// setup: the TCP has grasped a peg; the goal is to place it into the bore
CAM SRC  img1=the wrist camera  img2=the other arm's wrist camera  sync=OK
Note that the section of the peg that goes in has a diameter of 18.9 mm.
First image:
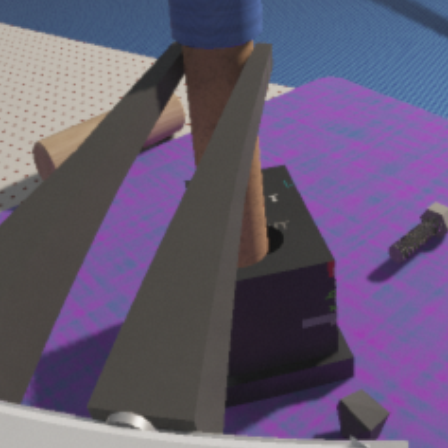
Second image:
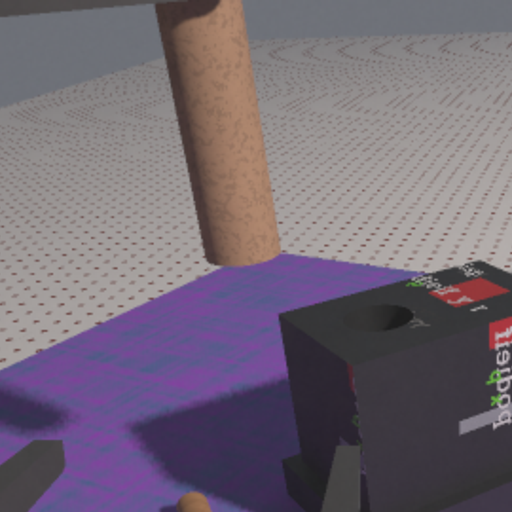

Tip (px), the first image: (237, 248)
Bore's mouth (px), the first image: (258, 239)
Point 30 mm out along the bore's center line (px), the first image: (251, 170)
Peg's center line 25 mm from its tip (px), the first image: (229, 180)
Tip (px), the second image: (243, 254)
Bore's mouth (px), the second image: (378, 317)
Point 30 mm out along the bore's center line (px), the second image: (366, 208)
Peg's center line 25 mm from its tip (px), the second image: (225, 153)
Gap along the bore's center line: 21.6 mm
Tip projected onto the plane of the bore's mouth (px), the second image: (257, 333)
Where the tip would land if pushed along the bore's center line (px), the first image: (244, 299)

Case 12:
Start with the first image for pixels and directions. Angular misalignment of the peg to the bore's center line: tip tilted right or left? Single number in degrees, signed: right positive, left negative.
0

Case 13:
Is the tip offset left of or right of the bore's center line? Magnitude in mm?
Left, 7.2 mm

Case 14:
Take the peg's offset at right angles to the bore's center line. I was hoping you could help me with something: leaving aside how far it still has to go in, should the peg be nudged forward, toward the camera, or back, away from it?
back

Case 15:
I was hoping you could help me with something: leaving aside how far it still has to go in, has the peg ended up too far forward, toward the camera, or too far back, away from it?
forward

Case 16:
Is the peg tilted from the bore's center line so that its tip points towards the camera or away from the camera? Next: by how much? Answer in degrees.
0 deg

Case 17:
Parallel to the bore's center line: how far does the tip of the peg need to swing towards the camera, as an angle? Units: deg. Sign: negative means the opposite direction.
0

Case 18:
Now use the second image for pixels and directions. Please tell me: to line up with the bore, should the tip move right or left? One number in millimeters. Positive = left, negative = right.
-32.5

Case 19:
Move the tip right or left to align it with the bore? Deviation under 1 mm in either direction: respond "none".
Right
